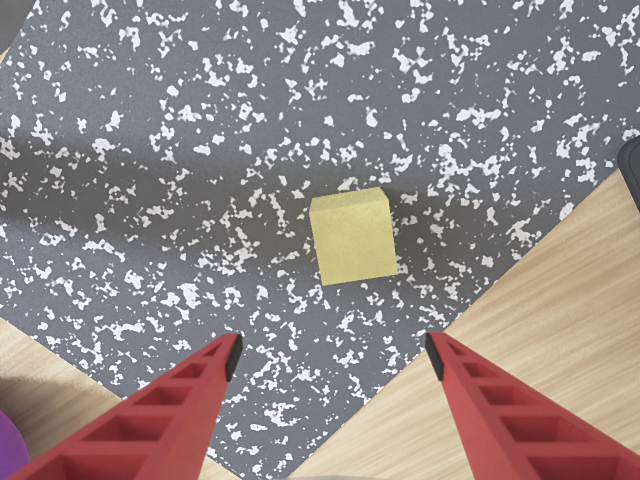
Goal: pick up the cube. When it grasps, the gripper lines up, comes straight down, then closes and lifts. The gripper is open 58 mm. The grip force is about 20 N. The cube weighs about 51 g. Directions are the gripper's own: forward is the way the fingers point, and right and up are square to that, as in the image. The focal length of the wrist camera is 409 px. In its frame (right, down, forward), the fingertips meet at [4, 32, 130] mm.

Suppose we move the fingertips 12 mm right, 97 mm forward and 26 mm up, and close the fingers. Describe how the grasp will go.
It's held firmly, and lifts cleanly.

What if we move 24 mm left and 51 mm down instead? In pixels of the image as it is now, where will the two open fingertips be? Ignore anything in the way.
[186, 468] and [349, 469]
